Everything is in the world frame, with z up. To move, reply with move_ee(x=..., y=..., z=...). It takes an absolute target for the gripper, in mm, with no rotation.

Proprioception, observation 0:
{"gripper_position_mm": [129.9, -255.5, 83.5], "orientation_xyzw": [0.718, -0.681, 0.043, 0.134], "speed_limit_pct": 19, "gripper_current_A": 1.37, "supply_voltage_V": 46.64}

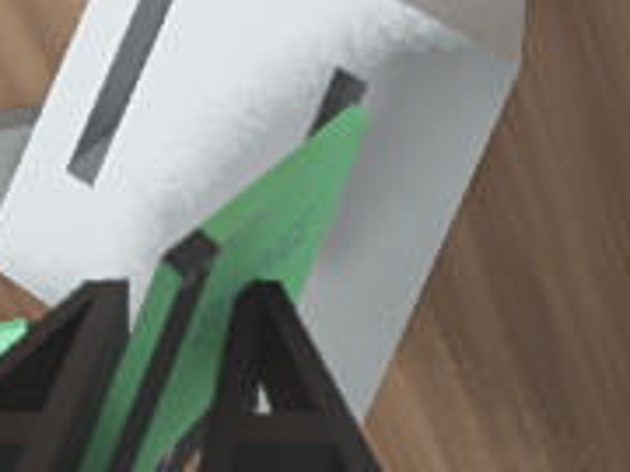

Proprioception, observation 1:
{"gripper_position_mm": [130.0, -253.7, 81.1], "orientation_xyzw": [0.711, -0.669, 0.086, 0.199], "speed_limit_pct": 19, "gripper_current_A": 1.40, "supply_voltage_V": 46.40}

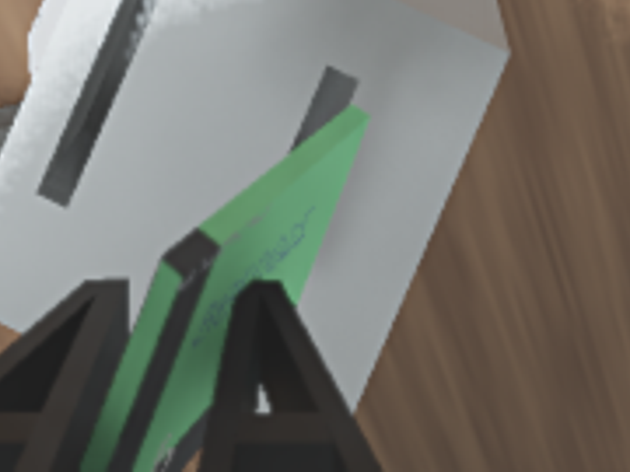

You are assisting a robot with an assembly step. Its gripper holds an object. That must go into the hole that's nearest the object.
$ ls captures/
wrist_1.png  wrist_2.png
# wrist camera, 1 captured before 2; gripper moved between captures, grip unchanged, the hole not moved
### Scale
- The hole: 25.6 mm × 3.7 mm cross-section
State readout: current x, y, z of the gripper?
[130.0, -253.7, 81.1]
